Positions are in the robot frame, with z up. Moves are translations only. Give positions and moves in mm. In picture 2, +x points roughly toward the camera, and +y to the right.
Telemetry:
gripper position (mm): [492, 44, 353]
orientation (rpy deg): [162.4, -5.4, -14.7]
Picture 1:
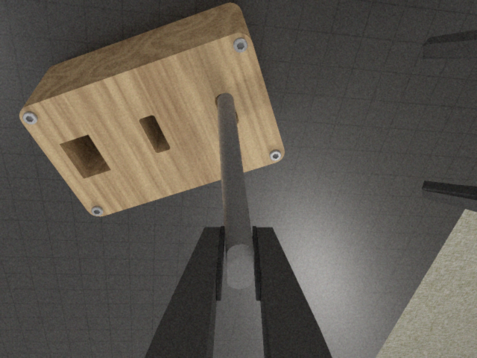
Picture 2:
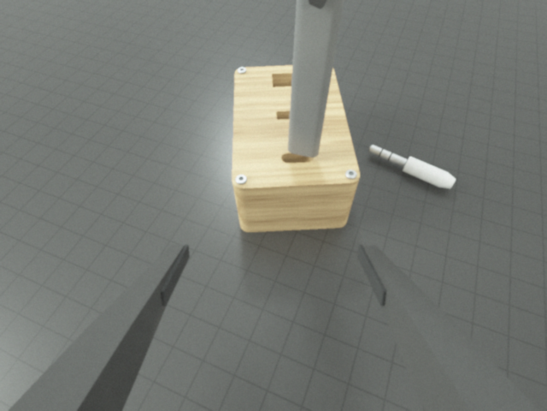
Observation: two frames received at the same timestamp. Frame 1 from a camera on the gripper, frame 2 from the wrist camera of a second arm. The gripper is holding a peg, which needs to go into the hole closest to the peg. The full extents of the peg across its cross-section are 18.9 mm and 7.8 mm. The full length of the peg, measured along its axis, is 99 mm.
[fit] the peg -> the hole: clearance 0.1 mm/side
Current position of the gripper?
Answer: [492, 44, 353]
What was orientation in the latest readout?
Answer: [162.4, -5.4, -14.7]
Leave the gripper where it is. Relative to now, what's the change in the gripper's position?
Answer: [0, 0, 0]
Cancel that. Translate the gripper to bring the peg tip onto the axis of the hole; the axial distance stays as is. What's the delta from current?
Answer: [0, -3, 0]
